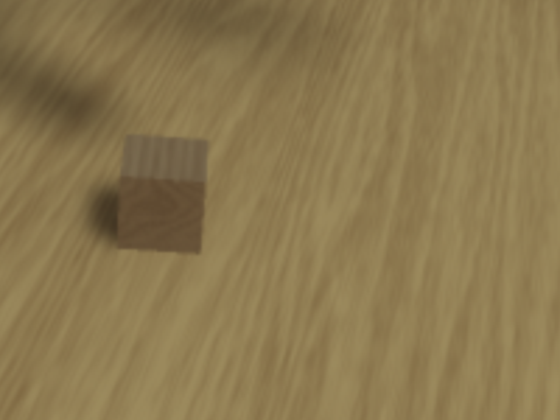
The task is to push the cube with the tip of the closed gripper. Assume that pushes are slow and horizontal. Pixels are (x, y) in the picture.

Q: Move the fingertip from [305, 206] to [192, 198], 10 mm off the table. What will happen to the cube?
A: It slides along with almost no turn.
